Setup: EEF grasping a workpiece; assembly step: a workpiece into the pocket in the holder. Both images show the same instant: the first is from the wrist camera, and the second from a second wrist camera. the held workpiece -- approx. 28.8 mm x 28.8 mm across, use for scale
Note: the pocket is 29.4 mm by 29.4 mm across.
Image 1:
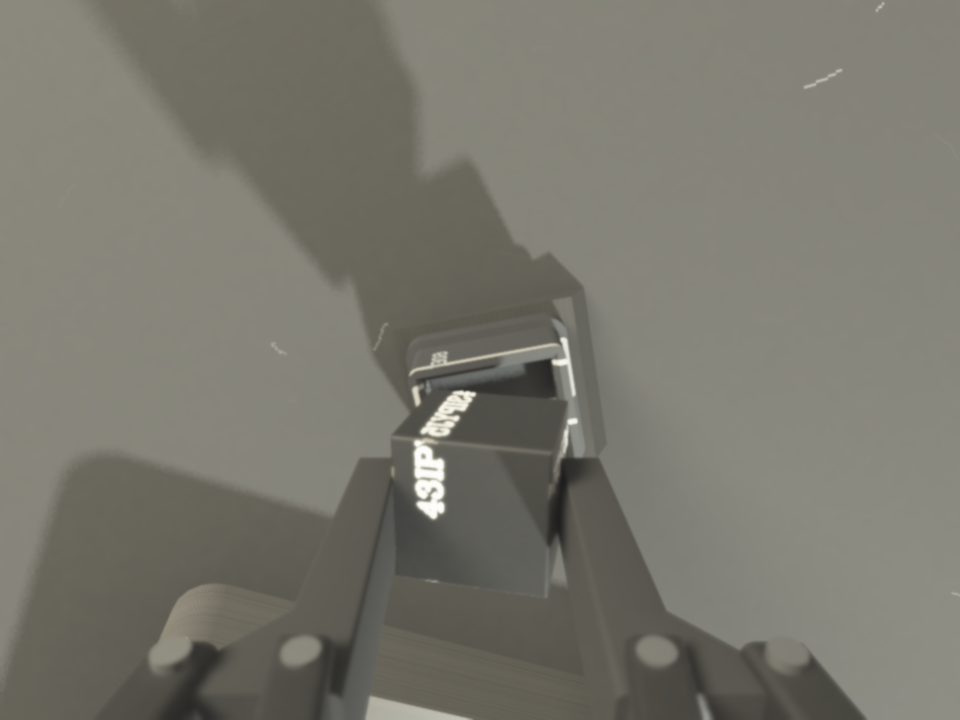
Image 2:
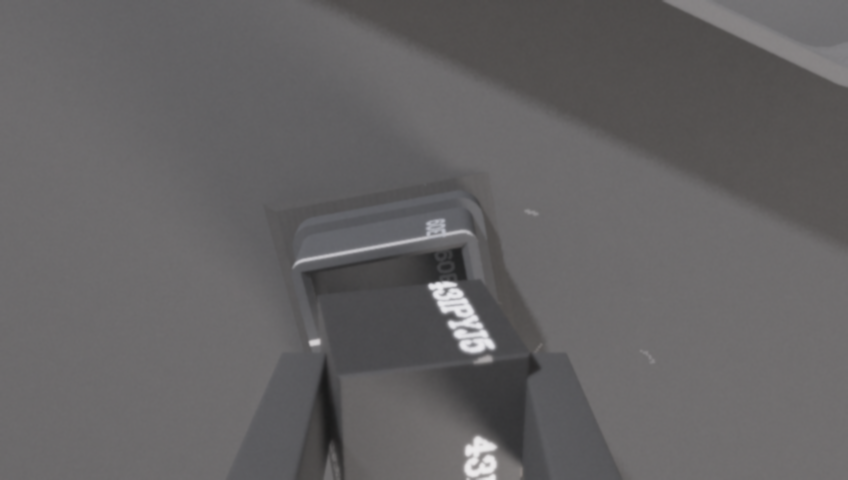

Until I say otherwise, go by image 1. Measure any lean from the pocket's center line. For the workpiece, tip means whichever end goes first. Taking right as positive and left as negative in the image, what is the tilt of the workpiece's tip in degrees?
13°
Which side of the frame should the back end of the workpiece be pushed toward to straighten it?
Right
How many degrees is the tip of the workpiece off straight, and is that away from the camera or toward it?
3°, away from the camera
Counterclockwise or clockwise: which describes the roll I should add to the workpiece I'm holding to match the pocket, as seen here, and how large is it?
Counterclockwise, 11°.
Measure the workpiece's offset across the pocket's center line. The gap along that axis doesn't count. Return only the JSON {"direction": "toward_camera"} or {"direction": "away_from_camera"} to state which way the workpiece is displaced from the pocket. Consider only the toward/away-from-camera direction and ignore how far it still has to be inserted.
{"direction": "away_from_camera"}
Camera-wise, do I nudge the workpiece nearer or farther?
nearer
